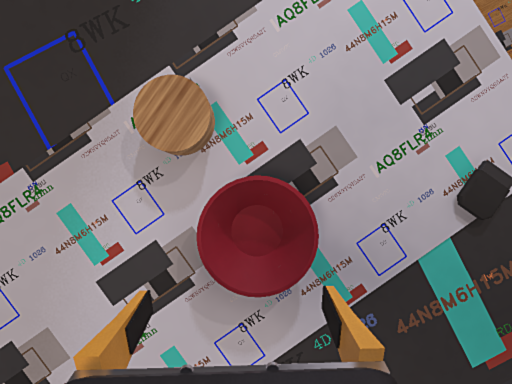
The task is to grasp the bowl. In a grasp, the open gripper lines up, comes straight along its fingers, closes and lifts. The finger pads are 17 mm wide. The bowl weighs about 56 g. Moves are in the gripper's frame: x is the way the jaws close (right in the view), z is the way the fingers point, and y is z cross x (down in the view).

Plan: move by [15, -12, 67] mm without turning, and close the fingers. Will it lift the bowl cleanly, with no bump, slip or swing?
Yes

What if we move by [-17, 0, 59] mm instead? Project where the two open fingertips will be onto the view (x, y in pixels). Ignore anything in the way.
[157, 253] and [282, 250]

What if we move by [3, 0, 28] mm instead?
[171, 274] and [316, 270]
